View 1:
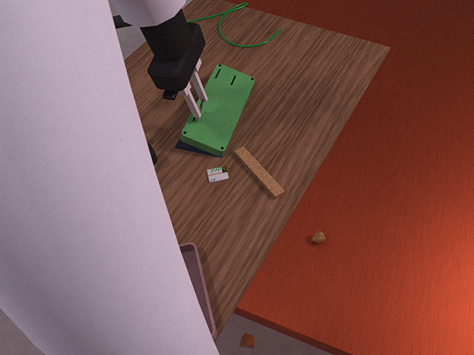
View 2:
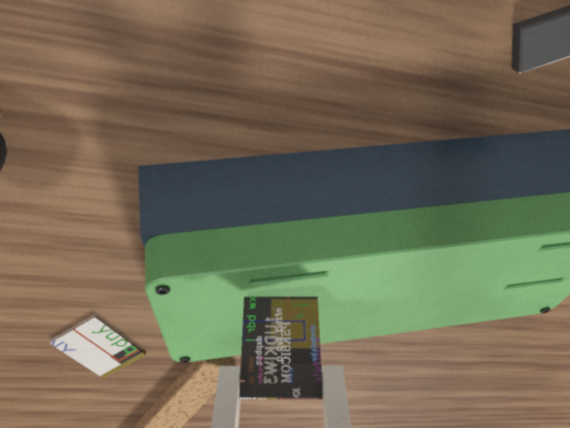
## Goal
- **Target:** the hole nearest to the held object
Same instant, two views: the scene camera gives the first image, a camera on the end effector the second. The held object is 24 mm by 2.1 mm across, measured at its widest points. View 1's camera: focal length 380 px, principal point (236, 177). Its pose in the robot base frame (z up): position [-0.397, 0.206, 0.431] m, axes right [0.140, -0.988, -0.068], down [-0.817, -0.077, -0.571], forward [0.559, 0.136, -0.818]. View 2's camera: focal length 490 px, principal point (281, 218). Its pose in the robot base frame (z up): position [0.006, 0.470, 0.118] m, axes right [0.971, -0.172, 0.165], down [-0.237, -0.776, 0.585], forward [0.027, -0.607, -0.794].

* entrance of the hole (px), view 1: (196, 115)
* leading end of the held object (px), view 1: (198, 116)
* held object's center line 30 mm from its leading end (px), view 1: (200, 106)
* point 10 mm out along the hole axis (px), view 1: (197, 111)
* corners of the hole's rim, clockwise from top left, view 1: (198, 109), (199, 110), (194, 121), (192, 120)
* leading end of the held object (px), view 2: (280, 297)
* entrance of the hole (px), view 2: (289, 278)
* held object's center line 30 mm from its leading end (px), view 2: (281, 391)
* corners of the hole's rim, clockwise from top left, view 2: (251, 280), (326, 271), (325, 275), (251, 284)
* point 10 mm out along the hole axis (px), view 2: (294, 306)
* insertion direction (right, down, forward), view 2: [-0.16, -0.81, 0.57]
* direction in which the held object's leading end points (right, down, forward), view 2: [0.00, -0.81, 0.58]
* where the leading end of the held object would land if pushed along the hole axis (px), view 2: (278, 286)
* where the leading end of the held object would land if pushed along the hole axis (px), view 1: (198, 117)
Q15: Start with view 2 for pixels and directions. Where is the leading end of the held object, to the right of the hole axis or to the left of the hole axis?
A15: left
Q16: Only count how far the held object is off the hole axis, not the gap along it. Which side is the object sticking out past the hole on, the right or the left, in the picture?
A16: left
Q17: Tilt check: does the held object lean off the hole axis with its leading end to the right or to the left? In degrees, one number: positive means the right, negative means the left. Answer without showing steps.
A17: 9
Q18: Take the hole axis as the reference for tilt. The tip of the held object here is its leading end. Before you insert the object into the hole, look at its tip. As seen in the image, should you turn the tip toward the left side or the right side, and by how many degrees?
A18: The left side, 9 degrees
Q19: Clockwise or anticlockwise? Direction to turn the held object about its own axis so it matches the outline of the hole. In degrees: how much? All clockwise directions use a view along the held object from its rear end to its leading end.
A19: clockwise, 3°
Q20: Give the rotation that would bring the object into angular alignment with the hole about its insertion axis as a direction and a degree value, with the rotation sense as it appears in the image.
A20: clockwise 3 deg
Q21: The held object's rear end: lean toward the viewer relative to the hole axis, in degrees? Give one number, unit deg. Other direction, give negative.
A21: 1
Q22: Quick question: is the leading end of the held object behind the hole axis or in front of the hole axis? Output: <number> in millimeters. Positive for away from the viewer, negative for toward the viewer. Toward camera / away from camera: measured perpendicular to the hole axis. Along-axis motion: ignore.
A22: 4.2
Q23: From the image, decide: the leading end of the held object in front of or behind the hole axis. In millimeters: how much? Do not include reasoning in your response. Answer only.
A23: behind, 4.2 mm
